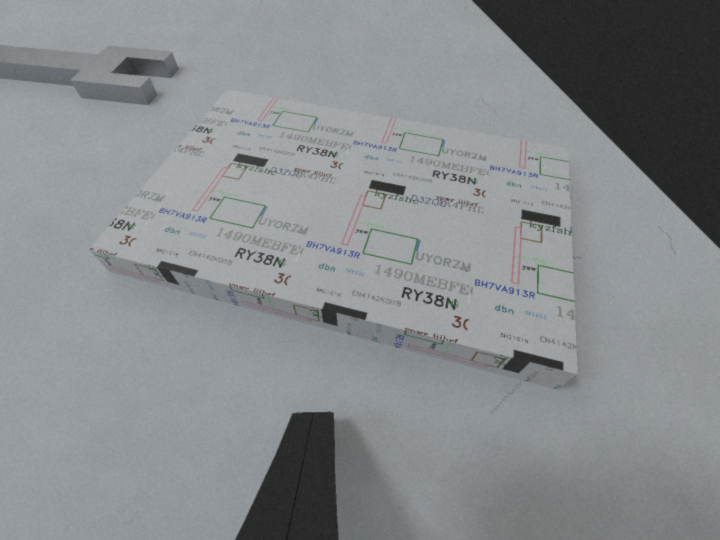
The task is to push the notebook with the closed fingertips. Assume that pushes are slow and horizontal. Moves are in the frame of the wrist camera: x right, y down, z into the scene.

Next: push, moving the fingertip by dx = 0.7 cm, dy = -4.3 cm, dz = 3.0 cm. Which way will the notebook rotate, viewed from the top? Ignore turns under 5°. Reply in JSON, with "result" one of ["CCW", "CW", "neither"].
{"result": "neither"}

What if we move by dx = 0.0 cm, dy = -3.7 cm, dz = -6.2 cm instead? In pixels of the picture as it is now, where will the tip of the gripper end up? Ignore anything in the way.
[224, 268]

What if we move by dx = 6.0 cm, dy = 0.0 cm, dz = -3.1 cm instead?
[664, 498]

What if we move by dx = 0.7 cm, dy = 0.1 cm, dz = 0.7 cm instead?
[343, 417]

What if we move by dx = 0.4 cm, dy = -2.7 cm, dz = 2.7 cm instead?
[336, 301]
